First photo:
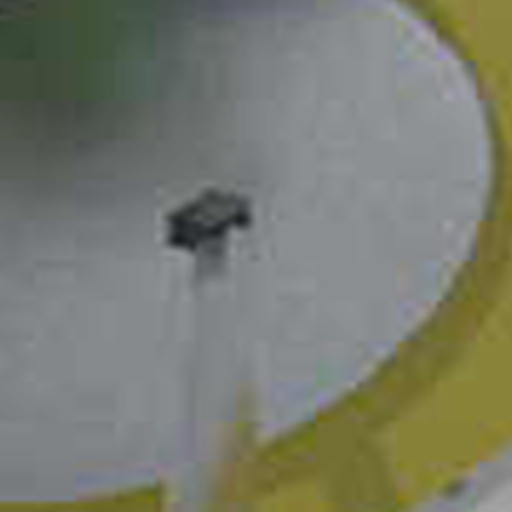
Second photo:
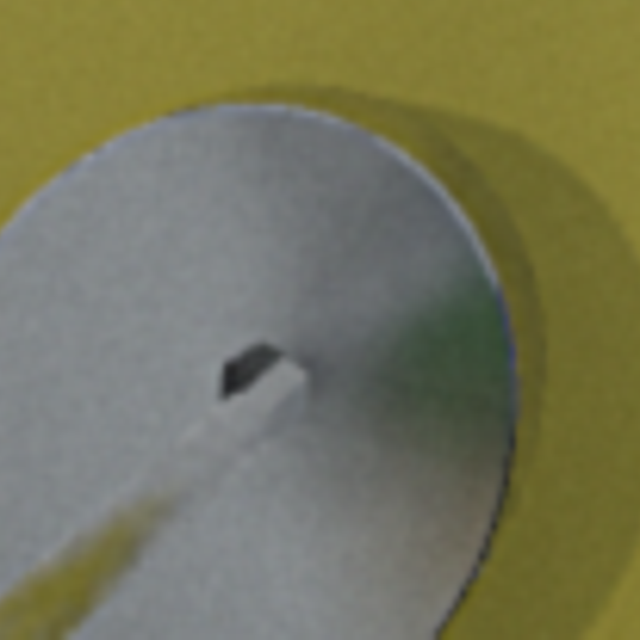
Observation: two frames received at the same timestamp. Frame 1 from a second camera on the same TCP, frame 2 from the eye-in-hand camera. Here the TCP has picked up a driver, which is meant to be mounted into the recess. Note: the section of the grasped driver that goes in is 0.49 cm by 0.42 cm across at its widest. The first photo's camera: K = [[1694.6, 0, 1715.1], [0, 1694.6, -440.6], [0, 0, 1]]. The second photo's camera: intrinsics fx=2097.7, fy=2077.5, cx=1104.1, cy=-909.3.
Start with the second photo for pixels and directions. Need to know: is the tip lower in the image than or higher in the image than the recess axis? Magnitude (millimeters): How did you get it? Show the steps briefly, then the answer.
Tip at (281, 390), recess at (256, 385)
Gap along the axis ≈ 1.0 mm
Pushed straight in, it lands at (286, 386)
Its miss has a component of 1.2 px down in the image
Scale that way ≈ 14.05 px/mm
Offset = 1.2 / 14.05 = 0.1 mm
So: Lower, 0.1 mm
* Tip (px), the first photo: (226, 250)
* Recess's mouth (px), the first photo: (210, 225)
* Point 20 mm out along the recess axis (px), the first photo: (201, 336)
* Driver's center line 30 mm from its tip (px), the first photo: (215, 434)
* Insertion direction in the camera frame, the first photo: [-0.64, -0.14, 0.76]
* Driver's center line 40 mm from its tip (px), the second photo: (65, 590)
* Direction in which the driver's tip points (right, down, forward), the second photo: [-0.04, 0.29, 0.96]
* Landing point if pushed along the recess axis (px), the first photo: (227, 245)

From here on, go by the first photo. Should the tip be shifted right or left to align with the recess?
Left
